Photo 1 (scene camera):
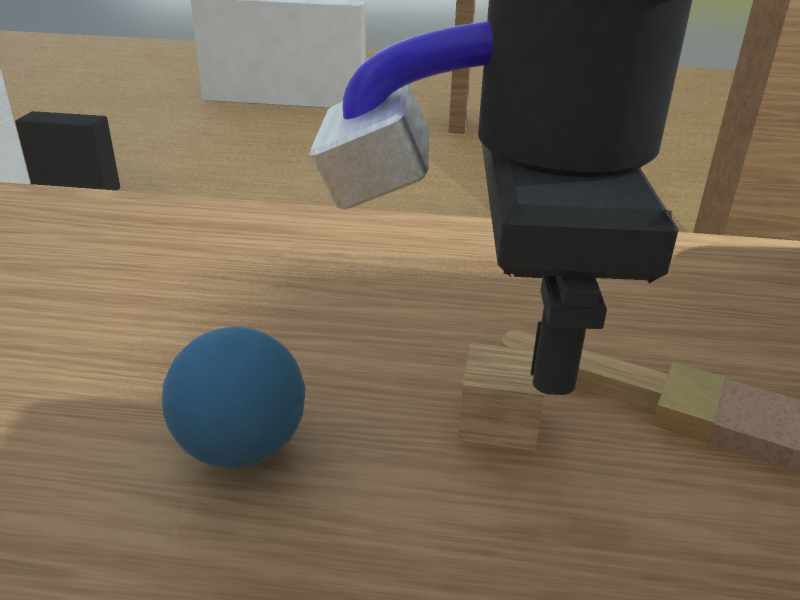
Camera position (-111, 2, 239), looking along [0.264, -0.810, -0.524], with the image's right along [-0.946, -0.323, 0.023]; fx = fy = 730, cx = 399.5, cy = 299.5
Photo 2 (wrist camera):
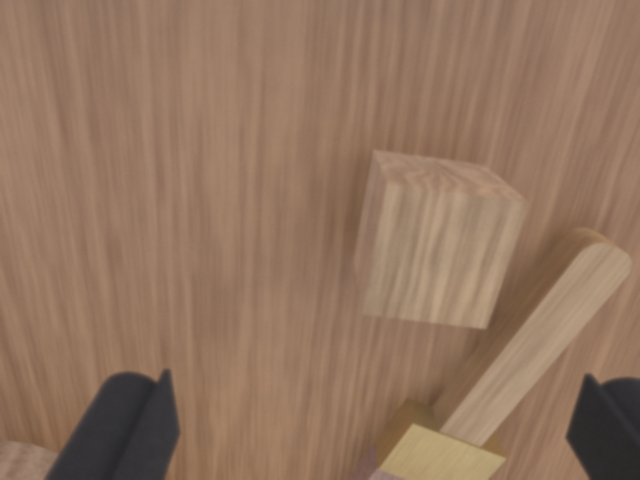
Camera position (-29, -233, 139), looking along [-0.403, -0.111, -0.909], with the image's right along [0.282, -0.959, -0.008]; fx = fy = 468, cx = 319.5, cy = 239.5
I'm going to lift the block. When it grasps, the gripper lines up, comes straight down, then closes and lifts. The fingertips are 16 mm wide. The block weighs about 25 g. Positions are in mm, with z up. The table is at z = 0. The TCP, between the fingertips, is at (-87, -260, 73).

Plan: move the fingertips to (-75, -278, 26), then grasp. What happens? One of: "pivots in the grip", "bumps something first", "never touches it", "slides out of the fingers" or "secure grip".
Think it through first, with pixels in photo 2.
Open fingertips: (299, 255) and (571, 258)
Their height above the table: 26 mm
Way in: clear.
The fingers overlap it by 8 mm from their tips.
Width at the pads: 35 mm
Once gripped, the pads press on it about 5° from head-on.
Weight: about 25 g
Center of mass: (427, 234), 2 mm horizontally from the middle of where it's gripped
The pads can hold that.
Answer: secure grip
